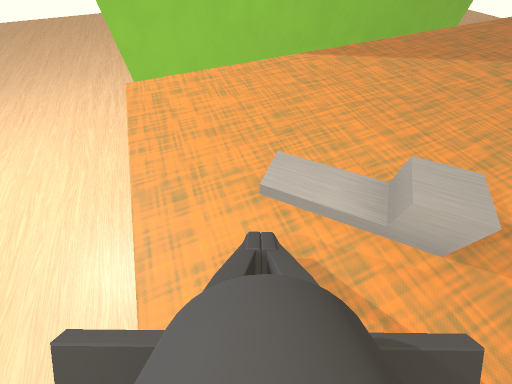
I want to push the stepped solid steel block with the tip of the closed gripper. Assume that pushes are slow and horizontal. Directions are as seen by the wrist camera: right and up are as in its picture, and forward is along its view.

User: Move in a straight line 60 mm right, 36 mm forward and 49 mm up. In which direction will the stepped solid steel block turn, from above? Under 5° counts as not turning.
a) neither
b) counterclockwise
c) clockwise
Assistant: c

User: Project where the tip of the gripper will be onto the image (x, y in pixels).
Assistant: [323, 183]

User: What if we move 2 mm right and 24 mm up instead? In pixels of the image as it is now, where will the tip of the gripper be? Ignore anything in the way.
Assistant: [262, 213]

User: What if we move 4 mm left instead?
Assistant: [255, 245]

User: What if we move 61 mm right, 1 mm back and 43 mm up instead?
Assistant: [340, 188]
